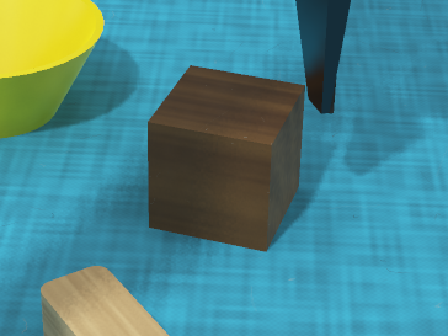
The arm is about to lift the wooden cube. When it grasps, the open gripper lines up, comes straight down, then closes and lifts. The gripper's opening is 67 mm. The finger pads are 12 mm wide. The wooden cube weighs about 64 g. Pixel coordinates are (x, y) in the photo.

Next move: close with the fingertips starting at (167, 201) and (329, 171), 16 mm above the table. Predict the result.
A finger hits the wooden cube on the way in.
